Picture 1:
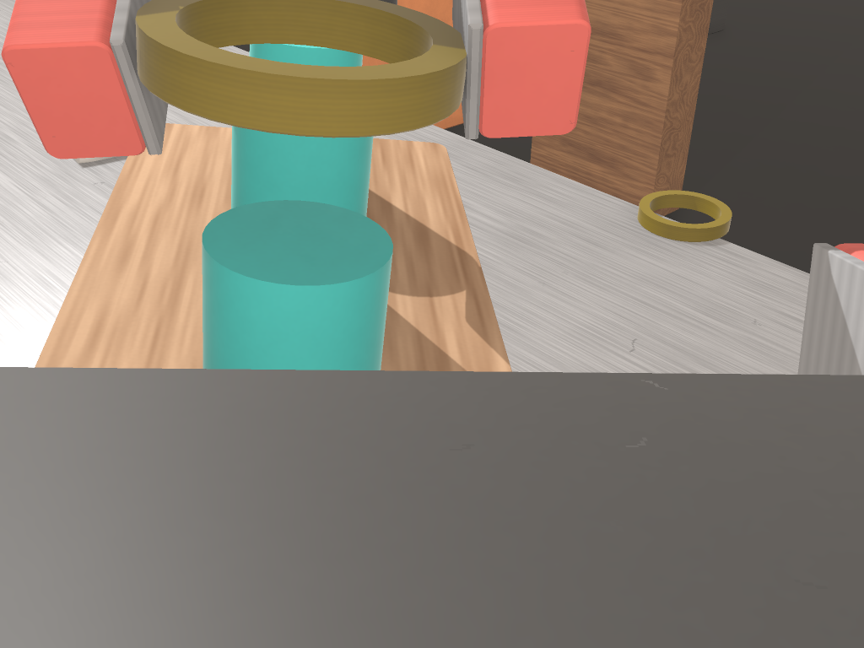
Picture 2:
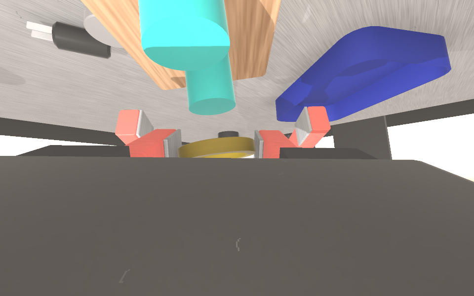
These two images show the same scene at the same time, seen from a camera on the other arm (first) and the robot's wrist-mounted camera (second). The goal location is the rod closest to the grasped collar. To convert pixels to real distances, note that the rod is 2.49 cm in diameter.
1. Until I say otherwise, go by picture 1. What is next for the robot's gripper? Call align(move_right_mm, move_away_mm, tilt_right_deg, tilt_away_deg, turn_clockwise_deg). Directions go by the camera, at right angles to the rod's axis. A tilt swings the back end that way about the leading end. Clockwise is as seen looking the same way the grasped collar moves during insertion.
align(0.3, -1.1, 0, 0, 0)
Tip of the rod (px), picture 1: [298, 239]
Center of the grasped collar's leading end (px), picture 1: [303, 79]
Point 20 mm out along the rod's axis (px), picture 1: [306, 91]
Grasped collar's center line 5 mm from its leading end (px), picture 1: [306, 38]
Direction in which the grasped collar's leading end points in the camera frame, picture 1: [-0.12, 0.85, 0.51]
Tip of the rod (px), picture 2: [212, 107]
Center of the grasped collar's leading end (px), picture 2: [216, 145]
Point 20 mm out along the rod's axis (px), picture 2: [217, 144]
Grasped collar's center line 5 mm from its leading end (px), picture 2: [217, 155]
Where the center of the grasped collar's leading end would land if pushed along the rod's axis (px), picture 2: [211, 106]
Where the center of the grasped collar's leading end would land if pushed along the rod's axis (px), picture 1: [296, 235]
